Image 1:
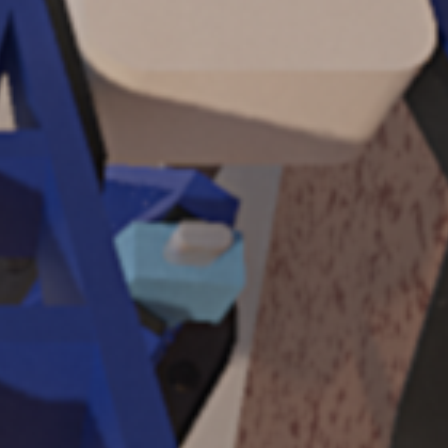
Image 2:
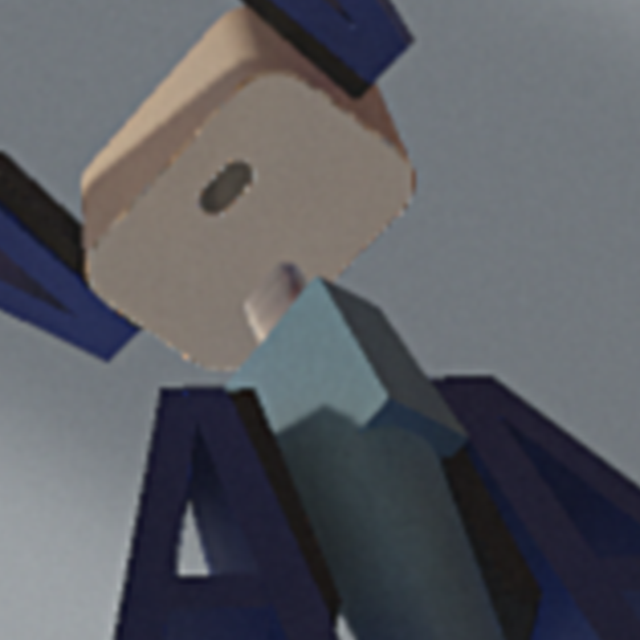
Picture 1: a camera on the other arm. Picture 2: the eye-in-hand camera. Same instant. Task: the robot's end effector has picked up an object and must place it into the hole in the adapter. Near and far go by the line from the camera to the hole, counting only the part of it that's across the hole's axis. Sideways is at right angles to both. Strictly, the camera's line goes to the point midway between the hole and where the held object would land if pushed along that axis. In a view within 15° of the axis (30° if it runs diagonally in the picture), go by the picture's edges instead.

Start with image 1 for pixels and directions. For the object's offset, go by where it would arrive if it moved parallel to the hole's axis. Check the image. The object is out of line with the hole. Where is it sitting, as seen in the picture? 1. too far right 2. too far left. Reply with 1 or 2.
1
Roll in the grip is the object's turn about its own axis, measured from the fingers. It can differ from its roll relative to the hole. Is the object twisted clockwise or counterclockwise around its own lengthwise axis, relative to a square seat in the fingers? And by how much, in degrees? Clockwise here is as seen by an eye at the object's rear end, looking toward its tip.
Clockwise, 31 degrees
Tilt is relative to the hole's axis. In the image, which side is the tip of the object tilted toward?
Right
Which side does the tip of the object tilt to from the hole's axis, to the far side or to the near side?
Near side
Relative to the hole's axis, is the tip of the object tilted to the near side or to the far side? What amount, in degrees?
Near side, 8 degrees
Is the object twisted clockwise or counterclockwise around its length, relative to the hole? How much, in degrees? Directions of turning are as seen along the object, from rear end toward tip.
Counterclockwise, 5 degrees
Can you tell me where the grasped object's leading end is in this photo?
(206, 235)
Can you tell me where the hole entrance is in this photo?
(230, 108)
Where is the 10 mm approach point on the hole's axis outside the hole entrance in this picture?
(203, 161)
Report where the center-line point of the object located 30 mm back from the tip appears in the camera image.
(145, 300)
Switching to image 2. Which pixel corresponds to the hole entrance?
(225, 188)
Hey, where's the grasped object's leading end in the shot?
(272, 289)
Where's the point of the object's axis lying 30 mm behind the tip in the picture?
(398, 568)
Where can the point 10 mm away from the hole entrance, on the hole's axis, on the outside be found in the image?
(237, 242)
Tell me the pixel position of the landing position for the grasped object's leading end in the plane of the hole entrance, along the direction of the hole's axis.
(240, 153)
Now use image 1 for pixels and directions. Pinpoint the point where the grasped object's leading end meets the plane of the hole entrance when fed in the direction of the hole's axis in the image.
(270, 121)
